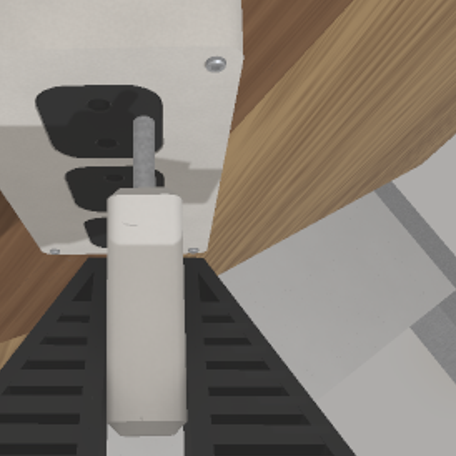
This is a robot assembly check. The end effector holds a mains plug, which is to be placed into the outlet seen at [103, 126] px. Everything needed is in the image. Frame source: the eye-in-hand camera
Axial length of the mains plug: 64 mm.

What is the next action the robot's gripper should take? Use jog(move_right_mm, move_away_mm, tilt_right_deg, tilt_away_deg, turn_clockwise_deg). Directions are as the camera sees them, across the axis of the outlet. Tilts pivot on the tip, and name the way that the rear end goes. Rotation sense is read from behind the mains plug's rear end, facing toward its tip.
jog(-9.5, 12.9, -1, 0, -2)
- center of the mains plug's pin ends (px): (143, 141)
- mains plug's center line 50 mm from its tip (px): (146, 367)
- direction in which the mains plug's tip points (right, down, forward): [-0.01, -0.97, 0.22]
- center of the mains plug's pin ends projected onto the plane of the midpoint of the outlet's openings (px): (144, 99)
